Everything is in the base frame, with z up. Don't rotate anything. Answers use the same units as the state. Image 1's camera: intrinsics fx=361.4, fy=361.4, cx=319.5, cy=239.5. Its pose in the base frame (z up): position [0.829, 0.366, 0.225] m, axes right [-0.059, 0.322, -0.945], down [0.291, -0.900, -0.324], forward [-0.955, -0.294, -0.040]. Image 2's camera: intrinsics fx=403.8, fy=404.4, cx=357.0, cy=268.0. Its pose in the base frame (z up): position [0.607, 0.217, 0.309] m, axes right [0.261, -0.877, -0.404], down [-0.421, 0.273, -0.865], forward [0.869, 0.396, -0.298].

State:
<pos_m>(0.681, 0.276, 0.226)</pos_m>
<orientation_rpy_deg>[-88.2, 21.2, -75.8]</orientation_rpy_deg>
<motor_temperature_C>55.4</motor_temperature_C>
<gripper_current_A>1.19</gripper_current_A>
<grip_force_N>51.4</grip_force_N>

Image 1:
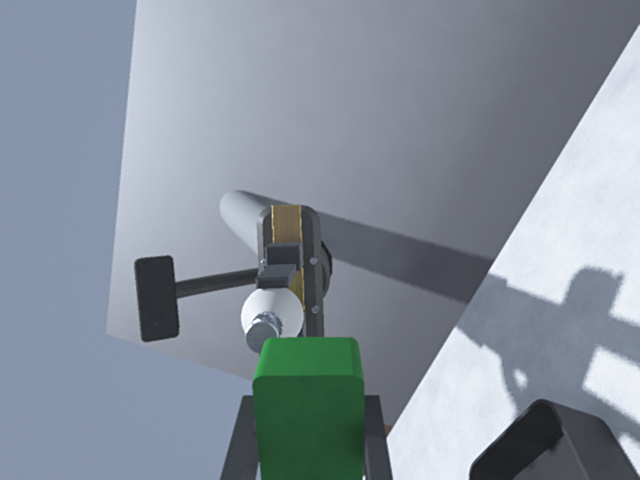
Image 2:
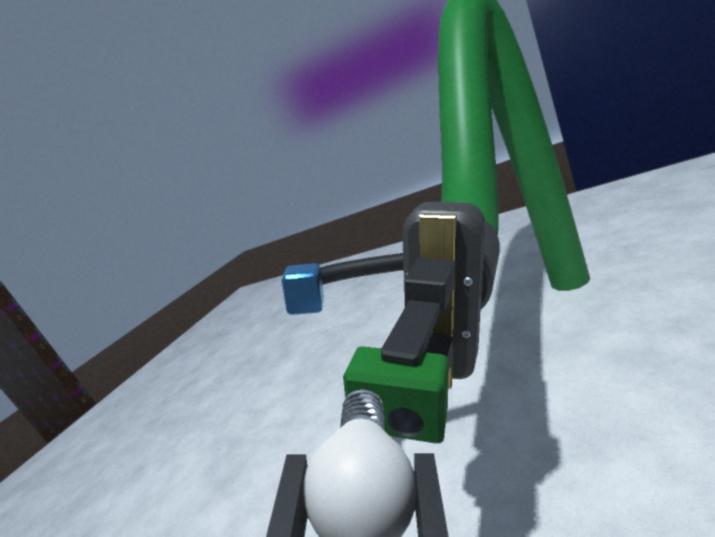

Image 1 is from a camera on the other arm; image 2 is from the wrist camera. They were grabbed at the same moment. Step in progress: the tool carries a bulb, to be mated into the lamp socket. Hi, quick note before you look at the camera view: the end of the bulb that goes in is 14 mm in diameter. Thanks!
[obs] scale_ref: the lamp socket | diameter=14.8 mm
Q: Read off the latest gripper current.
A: 1.19 A
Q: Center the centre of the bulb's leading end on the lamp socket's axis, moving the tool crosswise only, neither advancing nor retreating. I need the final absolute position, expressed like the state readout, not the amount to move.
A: (0.680, 0.275, 0.199)
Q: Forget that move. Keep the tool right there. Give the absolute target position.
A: (0.681, 0.276, 0.226)
